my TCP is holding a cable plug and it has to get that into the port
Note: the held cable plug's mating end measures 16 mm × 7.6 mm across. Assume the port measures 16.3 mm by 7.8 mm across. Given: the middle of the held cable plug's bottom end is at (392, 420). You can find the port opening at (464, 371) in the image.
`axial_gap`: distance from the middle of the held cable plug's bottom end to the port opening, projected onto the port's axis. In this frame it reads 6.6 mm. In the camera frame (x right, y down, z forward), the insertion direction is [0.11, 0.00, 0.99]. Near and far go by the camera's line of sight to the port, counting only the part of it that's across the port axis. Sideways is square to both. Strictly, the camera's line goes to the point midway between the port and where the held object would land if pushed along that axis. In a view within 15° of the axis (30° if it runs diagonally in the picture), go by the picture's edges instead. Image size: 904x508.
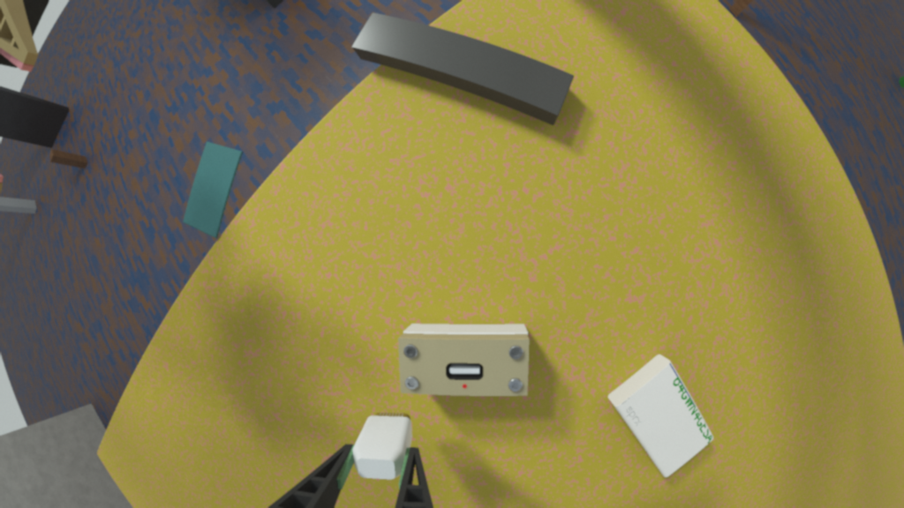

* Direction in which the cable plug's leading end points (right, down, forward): [-0.01, -0.01, 1.00]
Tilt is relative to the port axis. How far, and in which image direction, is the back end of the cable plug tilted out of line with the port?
6° to the right
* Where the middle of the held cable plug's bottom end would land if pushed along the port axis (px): (396, 414)
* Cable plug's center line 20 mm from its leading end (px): (385, 441)
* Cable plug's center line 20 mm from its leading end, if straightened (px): (379, 441)
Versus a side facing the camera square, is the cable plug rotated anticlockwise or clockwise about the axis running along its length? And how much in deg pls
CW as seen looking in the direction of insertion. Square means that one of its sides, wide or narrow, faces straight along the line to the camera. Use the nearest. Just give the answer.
Anticlockwise, 19°
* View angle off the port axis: 19°
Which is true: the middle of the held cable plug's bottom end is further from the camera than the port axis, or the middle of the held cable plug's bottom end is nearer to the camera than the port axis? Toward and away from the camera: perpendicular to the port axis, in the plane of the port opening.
Further
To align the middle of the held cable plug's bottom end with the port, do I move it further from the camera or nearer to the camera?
Nearer
